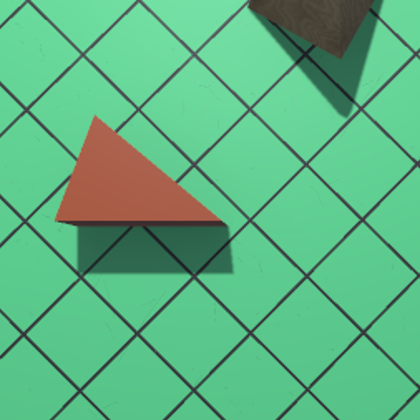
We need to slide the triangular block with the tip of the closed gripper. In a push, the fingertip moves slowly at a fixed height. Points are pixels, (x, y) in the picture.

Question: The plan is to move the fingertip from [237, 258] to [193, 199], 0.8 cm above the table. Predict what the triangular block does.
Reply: It slides, and turns counterclockwise by about 20° (seen from above).
